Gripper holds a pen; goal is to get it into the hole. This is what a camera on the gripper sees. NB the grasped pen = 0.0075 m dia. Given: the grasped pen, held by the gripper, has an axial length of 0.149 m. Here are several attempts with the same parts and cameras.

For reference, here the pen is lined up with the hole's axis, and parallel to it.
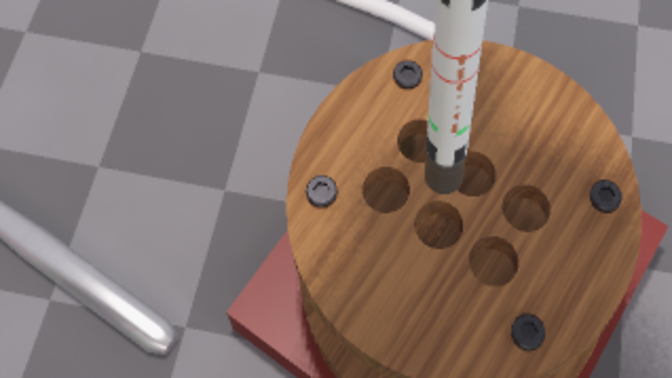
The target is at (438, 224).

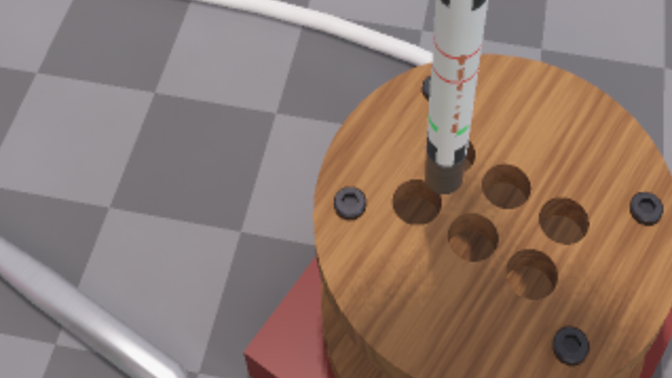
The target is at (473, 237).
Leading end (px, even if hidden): (443, 177)

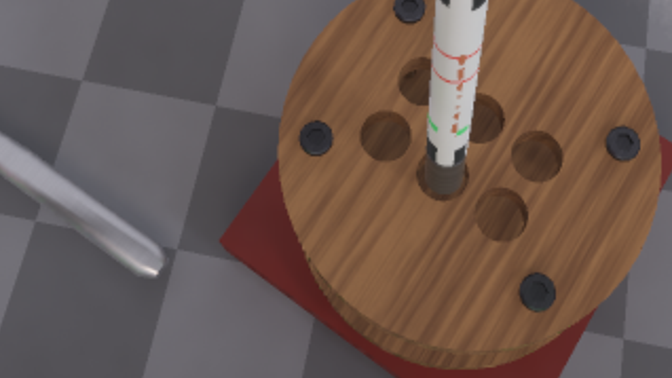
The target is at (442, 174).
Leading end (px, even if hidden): (443, 177)

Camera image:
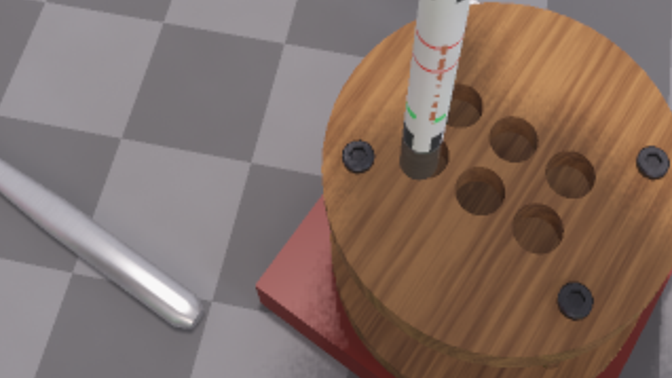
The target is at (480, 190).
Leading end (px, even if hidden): (418, 163)

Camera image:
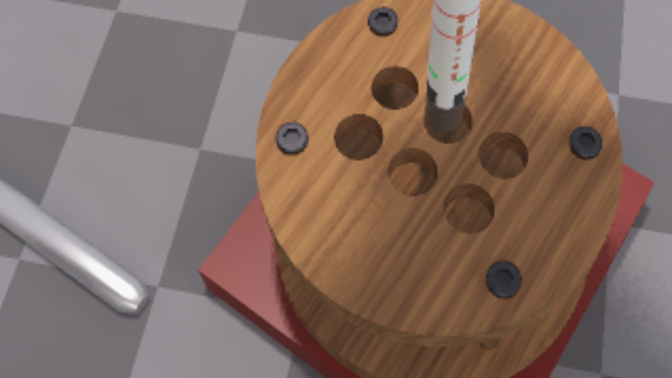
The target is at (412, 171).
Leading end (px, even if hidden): (443, 115)

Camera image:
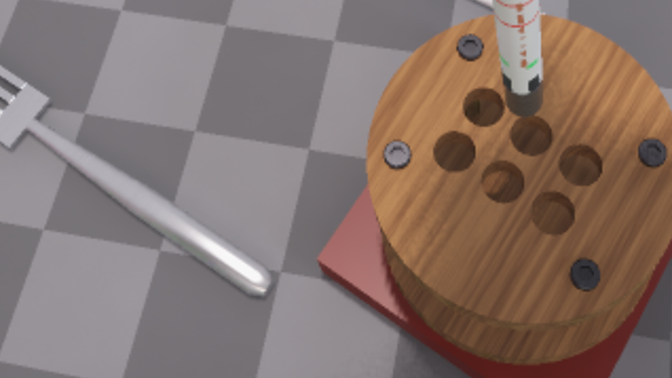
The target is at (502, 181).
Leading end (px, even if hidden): (524, 100)

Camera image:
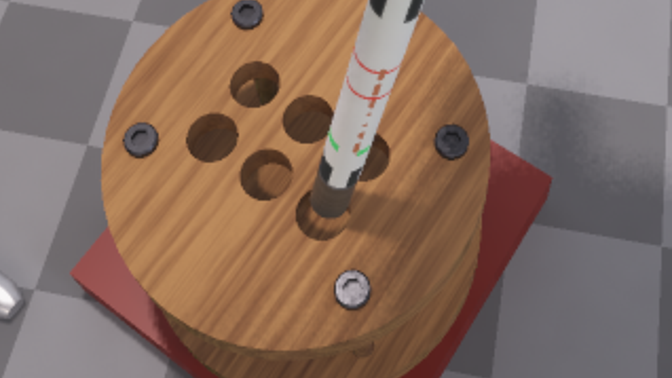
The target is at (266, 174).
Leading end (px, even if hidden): (328, 201)

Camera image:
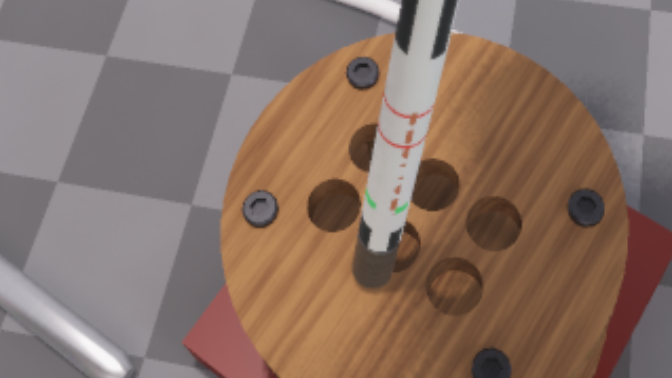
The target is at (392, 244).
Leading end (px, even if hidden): (371, 270)
